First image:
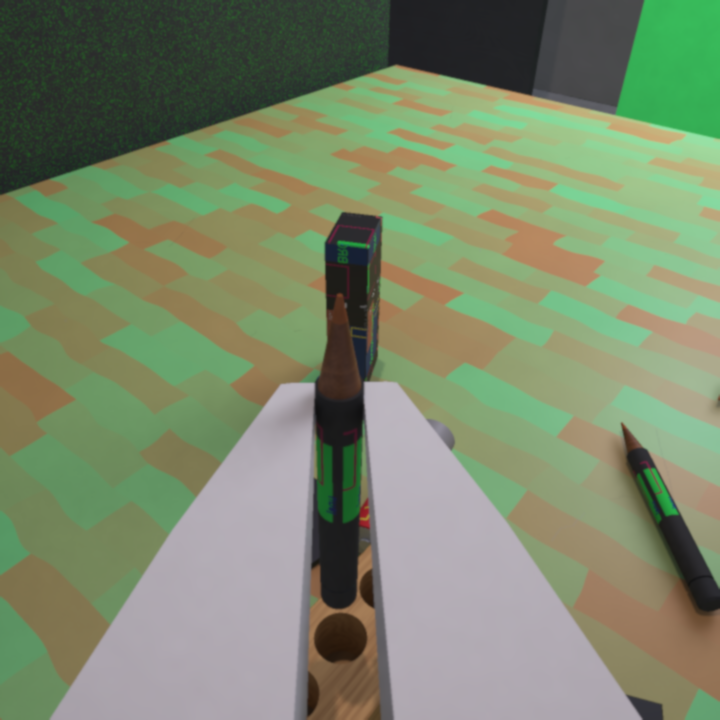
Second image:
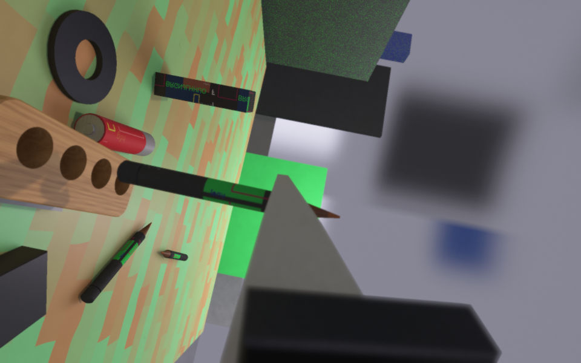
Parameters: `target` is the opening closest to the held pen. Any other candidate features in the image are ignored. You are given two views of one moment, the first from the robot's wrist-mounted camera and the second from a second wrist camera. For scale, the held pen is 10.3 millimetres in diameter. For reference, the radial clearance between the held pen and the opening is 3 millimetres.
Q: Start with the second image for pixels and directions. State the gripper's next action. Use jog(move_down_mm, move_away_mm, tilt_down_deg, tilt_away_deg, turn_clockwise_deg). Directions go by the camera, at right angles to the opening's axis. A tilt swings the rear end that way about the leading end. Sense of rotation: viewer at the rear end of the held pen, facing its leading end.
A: jog(0.8, -0.6, -1, 0, 0)
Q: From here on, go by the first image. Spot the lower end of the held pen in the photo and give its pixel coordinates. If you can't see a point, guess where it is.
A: (338, 594)
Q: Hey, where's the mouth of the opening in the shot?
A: (340, 637)
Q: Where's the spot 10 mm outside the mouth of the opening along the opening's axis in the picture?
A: (340, 620)
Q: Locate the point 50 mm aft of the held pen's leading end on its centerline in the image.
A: (339, 477)
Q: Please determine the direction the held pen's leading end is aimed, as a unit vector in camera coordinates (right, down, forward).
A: [-0.02, 0.77, 0.63]
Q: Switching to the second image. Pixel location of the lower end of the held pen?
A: (122, 170)
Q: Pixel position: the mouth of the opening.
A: (74, 162)
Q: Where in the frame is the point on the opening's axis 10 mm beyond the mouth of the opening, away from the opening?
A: (95, 167)
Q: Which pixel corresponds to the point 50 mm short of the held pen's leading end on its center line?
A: (229, 193)
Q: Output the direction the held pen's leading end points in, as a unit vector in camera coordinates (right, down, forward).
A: [-0.98, -0.21, 0.02]
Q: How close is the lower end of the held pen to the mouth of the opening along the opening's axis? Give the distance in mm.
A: 22.0 mm
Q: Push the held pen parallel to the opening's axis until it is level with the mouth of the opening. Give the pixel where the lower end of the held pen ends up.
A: (75, 161)
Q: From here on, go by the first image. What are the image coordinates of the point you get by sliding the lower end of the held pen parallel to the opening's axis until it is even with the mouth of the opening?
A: (339, 634)
